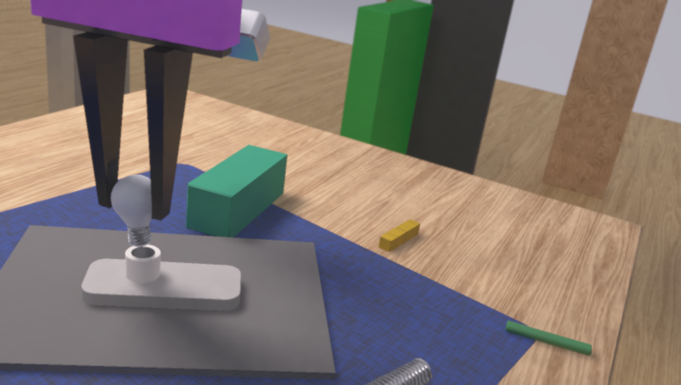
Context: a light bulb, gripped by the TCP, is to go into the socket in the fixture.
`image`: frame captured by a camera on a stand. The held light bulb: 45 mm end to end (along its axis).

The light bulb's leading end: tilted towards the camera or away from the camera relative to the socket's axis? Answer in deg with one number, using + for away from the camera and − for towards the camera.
+1

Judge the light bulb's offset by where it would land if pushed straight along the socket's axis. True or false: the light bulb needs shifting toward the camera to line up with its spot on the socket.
False

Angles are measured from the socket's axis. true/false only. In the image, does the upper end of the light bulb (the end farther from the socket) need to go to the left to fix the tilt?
false

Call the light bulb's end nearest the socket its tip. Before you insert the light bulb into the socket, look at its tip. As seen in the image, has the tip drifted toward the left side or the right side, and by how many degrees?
The right side, 5 degrees

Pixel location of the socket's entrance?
(143, 252)

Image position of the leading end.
(140, 241)

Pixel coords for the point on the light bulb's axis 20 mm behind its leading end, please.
(137, 214)

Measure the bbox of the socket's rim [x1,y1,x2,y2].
[130, 246, 155, 258]

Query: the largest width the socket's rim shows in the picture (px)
24

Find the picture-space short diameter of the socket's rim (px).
12

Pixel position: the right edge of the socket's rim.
(155, 252)

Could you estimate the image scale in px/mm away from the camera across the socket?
0.8

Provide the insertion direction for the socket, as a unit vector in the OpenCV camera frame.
[-0.13, 0.91, 0.40]

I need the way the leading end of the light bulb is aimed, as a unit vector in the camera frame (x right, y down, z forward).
[-0.05, 0.90, 0.44]

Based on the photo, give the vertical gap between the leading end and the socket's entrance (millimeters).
9.4

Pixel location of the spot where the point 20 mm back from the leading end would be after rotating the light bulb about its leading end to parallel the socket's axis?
(140, 213)

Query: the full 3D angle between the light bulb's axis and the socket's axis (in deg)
5
